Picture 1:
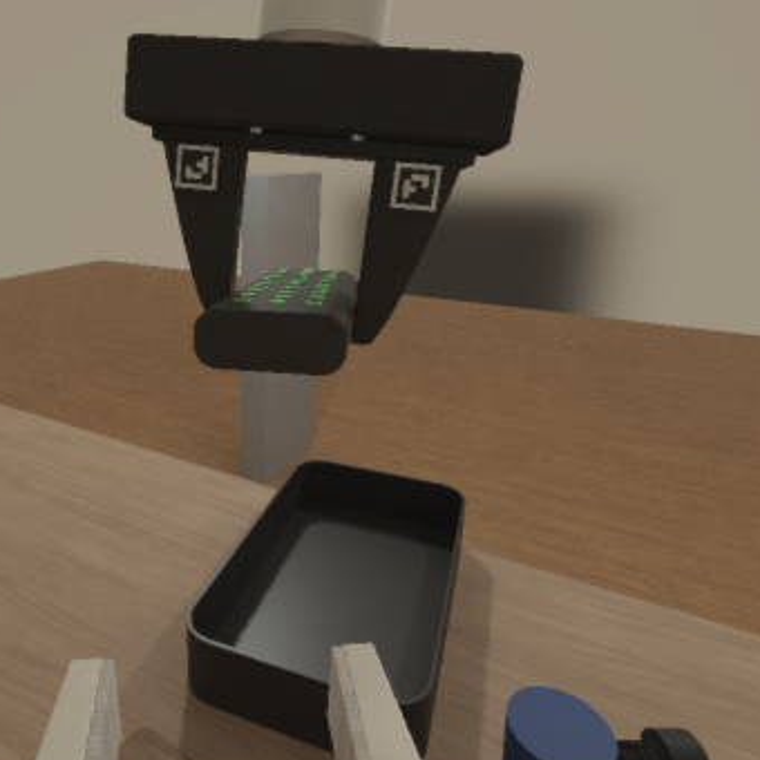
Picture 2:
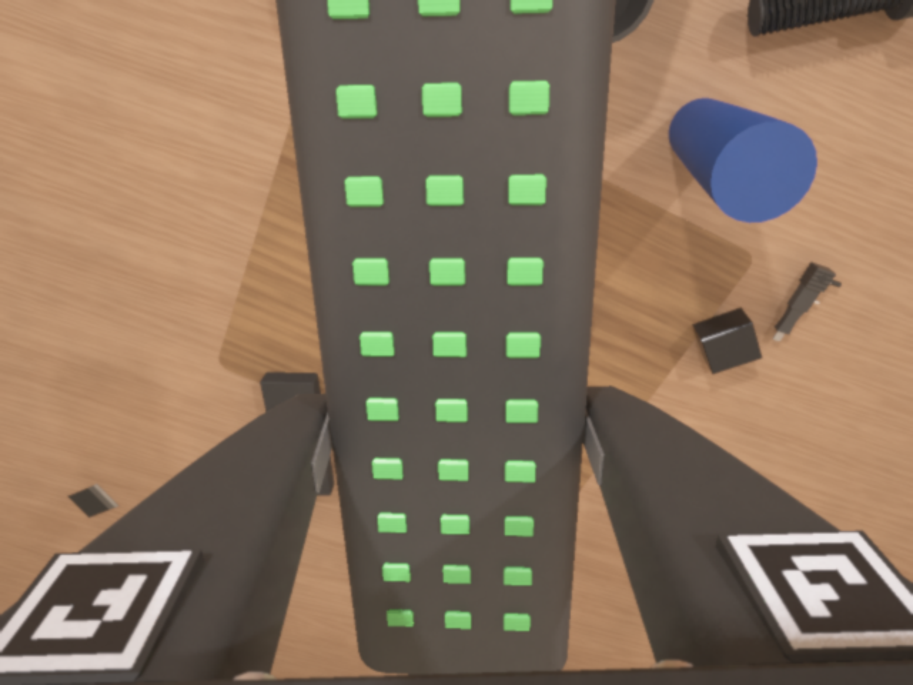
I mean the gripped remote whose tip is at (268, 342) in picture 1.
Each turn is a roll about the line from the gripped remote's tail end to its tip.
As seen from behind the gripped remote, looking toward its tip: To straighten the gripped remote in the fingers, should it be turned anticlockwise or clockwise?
Anticlockwise
